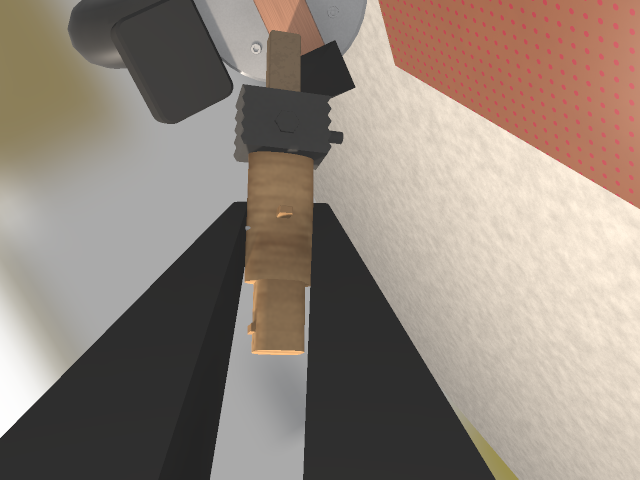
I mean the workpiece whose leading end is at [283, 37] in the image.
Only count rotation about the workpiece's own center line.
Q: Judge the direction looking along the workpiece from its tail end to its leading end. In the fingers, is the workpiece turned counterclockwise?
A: No
